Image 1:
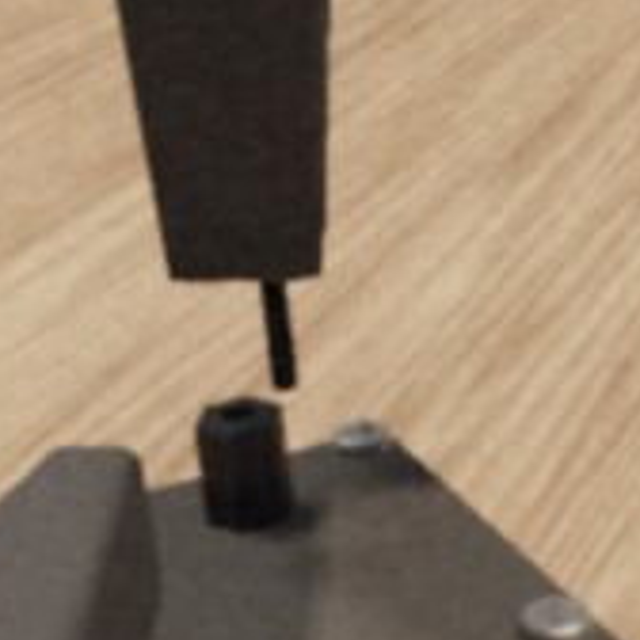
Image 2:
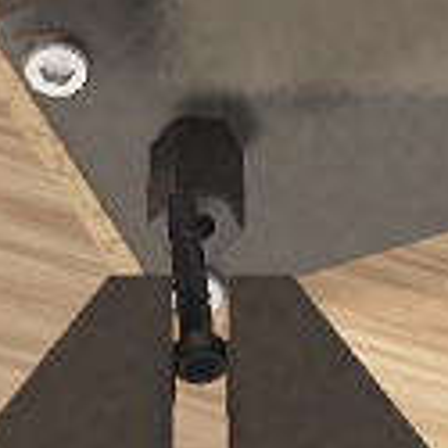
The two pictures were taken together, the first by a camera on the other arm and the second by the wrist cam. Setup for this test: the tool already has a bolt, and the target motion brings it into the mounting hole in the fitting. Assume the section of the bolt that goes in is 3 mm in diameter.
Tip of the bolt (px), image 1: (285, 386)
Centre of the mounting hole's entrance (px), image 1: (238, 412)
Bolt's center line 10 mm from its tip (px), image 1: (274, 299)
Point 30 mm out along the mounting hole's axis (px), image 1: (201, 131)
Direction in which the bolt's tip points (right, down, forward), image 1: [0.05, 0.90, 0.43]
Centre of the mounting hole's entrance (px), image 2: (196, 226)
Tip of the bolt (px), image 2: (180, 201)
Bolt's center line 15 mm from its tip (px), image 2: (195, 319)
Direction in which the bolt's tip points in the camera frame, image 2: [-0.09, -0.62, 0.78]
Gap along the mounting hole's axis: 1.9 mm
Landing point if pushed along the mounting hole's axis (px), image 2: (181, 188)
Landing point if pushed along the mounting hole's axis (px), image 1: (287, 402)

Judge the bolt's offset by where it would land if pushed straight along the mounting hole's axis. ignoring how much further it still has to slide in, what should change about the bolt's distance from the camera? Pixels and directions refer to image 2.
make it farther

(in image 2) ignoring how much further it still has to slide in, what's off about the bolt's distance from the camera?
it's too close

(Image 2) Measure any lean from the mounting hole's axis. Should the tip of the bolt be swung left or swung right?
It should be swung right.

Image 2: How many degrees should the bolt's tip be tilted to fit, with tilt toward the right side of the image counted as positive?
5°

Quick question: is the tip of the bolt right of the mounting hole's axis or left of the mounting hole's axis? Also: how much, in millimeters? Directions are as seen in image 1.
5.1 mm right

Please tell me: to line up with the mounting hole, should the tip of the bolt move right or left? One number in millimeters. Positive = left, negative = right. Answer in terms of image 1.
5.1

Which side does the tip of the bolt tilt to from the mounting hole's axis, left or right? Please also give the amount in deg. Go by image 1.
0 degrees
